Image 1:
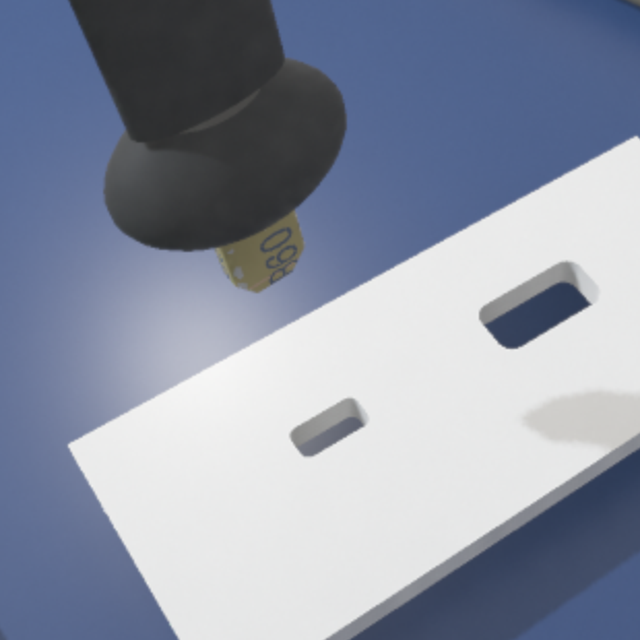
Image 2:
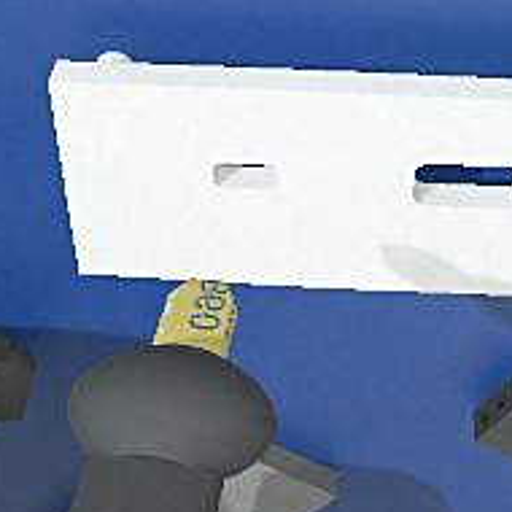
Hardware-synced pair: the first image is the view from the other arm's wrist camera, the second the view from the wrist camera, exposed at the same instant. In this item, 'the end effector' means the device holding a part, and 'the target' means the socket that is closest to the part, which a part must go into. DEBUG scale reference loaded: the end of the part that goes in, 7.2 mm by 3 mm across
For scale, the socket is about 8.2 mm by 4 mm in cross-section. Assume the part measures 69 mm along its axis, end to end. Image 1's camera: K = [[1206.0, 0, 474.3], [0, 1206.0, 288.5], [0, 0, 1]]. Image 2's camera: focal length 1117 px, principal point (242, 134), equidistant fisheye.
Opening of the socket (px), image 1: (329, 427)
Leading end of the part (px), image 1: (270, 276)
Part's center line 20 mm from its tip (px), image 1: (221, 133)
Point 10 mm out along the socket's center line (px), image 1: (322, 378)
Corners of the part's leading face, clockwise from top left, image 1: (246, 281), (284, 258), (294, 270), (256, 294)
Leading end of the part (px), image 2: (208, 285)
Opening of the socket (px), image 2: (245, 176)
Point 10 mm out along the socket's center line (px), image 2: (236, 232)
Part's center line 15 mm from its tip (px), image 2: (176, 395)
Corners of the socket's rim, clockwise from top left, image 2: (211, 162), (278, 165), (278, 190), (212, 187)
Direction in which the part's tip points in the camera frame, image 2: [0.18, -0.61, 0.77]
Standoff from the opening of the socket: 23 mm
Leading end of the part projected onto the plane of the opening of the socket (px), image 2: (231, 146)
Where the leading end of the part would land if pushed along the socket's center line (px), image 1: (294, 402)
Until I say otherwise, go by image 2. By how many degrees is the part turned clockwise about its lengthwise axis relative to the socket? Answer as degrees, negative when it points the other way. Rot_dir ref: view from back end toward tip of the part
-1.3
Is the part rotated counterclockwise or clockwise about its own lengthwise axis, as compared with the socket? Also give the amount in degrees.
1.3° counterclockwise
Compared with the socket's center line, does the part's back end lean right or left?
Left
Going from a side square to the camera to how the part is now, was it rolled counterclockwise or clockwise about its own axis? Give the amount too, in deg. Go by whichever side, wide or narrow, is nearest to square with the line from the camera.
14.8° counterclockwise
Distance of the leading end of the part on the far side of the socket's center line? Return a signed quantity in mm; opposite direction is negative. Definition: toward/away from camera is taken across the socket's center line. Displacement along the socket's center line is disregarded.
-4
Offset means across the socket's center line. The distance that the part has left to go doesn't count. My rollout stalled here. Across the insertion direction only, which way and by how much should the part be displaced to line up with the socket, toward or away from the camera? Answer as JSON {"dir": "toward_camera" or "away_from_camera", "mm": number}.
{"dir": "away_from_camera", "mm": 4}
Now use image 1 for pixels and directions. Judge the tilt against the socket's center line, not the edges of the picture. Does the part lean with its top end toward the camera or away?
toward
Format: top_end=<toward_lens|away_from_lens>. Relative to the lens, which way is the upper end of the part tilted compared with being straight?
top_end=toward_lens
